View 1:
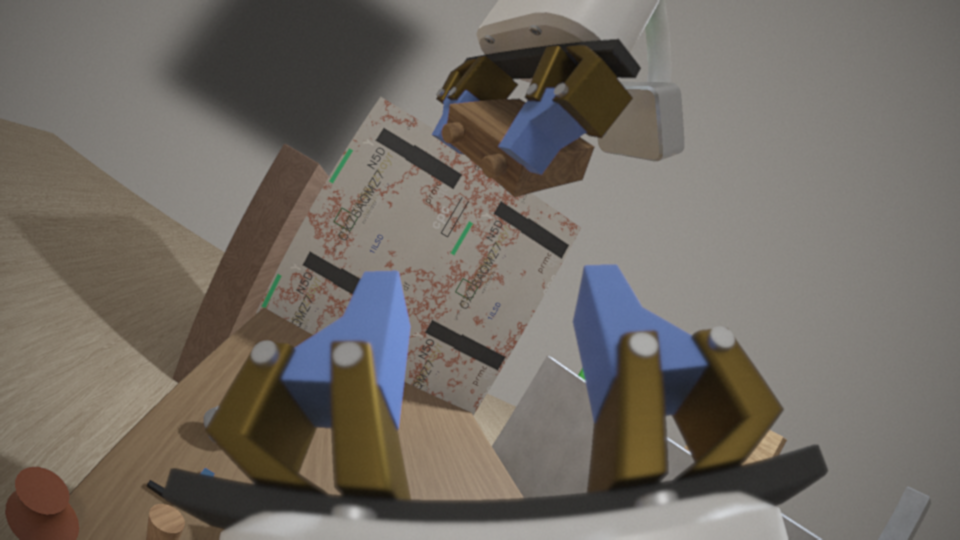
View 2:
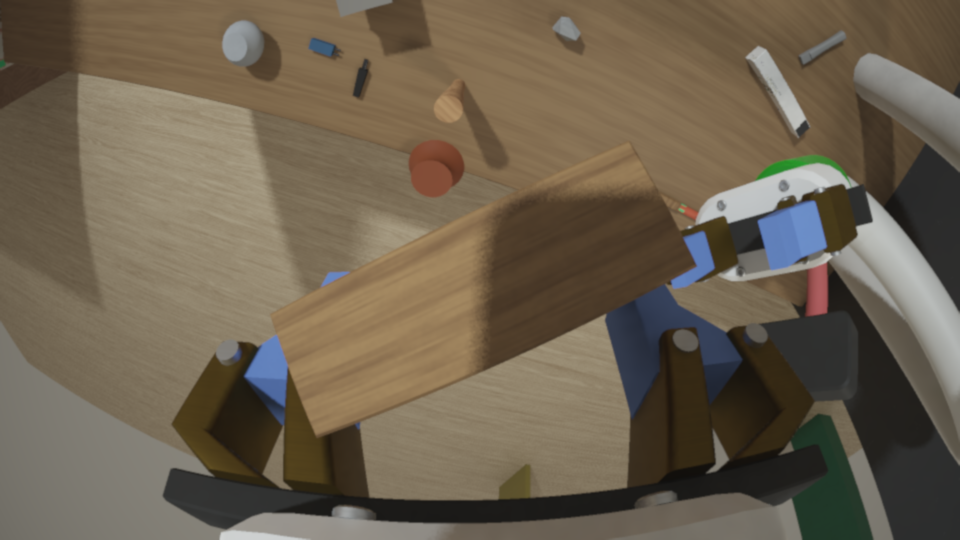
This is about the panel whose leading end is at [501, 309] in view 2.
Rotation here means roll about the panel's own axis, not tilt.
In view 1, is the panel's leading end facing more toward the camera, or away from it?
Toward
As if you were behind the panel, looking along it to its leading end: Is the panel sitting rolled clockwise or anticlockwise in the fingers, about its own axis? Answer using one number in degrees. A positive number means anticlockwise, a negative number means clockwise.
23
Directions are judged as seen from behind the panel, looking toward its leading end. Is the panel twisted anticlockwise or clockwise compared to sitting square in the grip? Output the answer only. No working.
Anticlockwise
